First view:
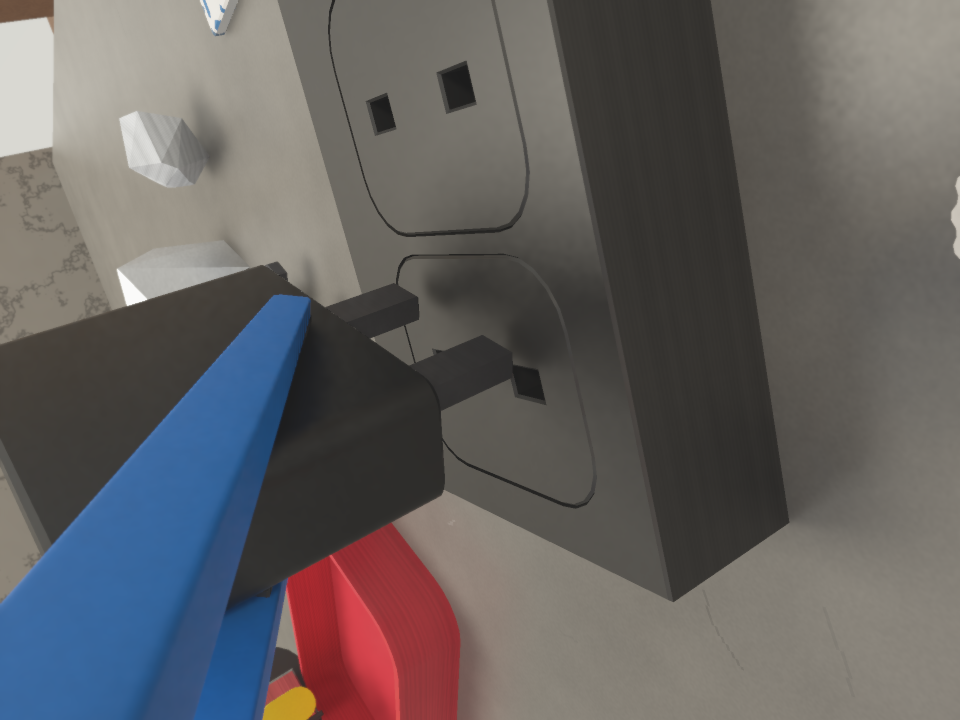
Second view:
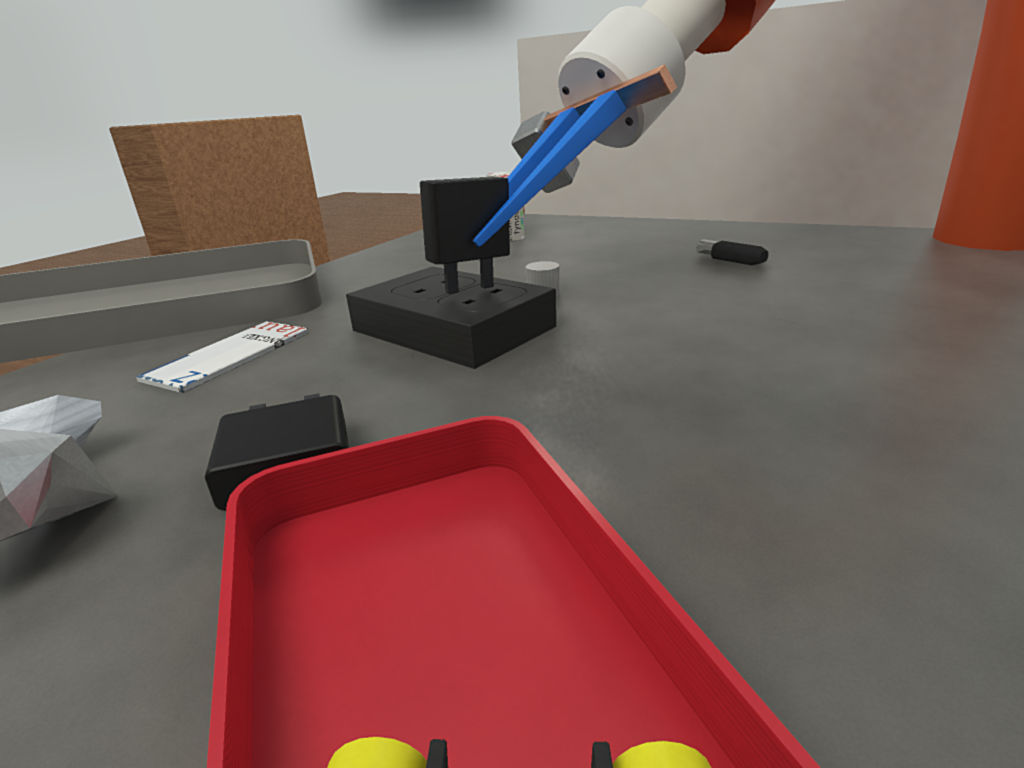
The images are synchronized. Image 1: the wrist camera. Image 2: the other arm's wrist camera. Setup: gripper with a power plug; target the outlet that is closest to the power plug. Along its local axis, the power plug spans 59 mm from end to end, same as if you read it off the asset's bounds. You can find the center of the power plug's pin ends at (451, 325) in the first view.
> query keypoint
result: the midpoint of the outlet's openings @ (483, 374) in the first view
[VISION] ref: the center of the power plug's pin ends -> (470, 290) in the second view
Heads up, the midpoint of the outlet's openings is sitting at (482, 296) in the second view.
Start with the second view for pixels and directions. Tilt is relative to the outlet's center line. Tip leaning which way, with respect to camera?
Toward the camera.
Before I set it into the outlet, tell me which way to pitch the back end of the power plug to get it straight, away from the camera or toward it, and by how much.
Toward the camera by 2.8°
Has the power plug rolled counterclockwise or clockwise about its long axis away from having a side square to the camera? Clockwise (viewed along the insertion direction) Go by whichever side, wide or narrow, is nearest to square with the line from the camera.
Counterclockwise
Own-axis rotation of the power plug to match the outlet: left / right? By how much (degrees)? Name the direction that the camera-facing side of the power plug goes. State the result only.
19.4° right
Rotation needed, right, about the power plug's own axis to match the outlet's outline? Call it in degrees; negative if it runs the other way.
19.4
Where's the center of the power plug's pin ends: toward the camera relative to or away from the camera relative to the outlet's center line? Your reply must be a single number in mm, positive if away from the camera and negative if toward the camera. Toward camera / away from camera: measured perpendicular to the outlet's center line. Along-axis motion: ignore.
5.1
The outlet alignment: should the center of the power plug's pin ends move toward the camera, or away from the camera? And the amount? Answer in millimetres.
5.1 mm toward
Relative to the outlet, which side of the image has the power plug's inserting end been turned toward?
Left
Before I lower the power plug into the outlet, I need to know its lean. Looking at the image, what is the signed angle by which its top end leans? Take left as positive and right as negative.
-2.5°
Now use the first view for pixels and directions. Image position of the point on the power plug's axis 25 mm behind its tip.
(297, 387)
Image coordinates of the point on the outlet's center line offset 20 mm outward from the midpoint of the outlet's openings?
(365, 424)
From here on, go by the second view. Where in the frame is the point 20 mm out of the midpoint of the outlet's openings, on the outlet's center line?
(479, 260)
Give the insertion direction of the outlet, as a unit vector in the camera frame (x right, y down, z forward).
[0.06, 0.90, 0.44]
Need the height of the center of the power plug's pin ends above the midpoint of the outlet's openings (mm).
2.5
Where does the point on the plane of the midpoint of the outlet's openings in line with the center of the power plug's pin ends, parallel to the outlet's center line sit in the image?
(470, 294)
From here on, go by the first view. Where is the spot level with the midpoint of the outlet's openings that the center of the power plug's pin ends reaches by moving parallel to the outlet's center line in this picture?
(466, 320)
